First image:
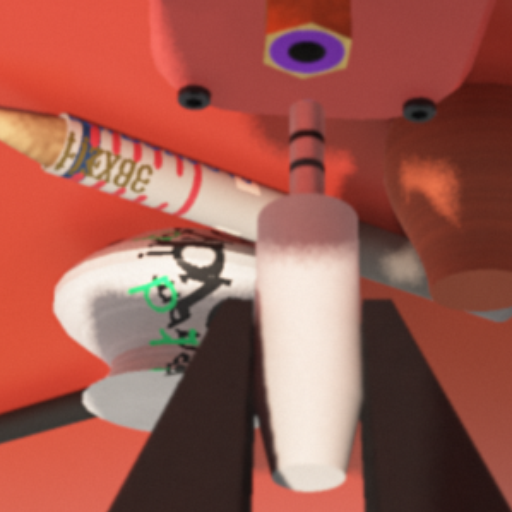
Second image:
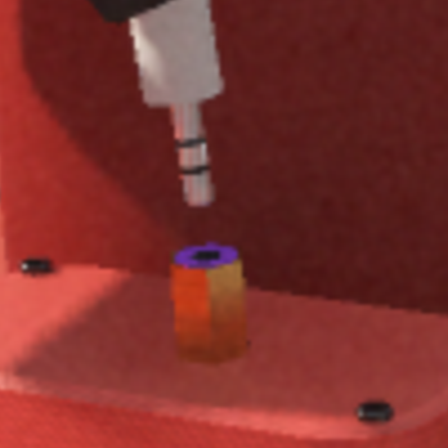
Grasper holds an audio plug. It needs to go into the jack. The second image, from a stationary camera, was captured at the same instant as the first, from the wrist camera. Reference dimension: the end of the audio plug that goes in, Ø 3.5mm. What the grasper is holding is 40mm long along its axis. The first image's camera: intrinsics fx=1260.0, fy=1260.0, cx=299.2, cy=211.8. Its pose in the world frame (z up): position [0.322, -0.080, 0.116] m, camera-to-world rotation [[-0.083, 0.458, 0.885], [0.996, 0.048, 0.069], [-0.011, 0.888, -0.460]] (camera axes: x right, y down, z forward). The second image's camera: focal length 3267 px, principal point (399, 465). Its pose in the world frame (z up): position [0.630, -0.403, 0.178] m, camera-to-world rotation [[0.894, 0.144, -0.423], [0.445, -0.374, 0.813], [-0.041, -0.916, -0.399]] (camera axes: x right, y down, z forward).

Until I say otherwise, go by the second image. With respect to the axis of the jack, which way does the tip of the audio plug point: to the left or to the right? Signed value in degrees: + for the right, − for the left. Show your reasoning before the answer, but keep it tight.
Tip at (200, 203)
20 mm back along its center line: (175, 47)
If it were straight, that would be at (189, 47)
The difference has a component of 14.5 px to the left
At about 8.21 px/mm, that's 14.5 / 8.21 = 1.8 mm
Its back end leans asin(1.8 / 20) = 5° that way, so its tip points to the right
Final answer: 5
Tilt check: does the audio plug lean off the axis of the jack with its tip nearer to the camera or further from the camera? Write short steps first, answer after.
Tip at (200, 203)
20 mm back along its center line: (175, 47)
If it were straight, that would be at (189, 47)
The difference has a component of 2.5 px further from the camera
At about 2.29 px/mm, that's 2.5 / 2.29 = 1.1 mm
Its back end leans asin(1.1 / 20) = 3° that way, so its tip points nearer to the camera
Final answer: nearer
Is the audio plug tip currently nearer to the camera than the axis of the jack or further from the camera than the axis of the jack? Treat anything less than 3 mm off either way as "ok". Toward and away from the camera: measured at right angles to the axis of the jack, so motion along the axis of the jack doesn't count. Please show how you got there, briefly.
The second image: tip at (200, 203), jack at (206, 256)
The first image: tip at (306, 106), jack at (307, 51)
Let g be the gap along the axis, d the offset away from the second image's camera, and s the offset to the right in the second image
s ≈ -0.2 mm
In the second image it looks 6.6 mm out along the axis: 0.94 g + 0.34 d = 6.6
In the first image it looks 0.0 mm across the axis (right is positive): 0.9 d + 0.44 s = 0.0
Solving: g = 7.0 mm, d = 0.1 mm
Final answer: ok
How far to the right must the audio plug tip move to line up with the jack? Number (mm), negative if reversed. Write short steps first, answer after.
Tip at (200, 203), jack at (206, 256)
Gap along the axis ≈ 6.9 mm
Pushed straight in, it lands at (204, 255)
Its miss has a component of 2.0 px to the left
Scale that way ≈ 8.01 px/mm
Offset = 2.0 / 8.01 = 0.2 mm
Final answer: 0.2
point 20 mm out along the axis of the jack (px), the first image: (305, 221)
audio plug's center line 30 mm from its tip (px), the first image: (307, 372)
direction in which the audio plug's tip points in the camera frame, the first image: [0.00, -0.84, 0.55]
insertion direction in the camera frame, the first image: [0.01, -0.89, 0.46]
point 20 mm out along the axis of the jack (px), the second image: (195, 102)
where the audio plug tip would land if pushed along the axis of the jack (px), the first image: (307, 50)
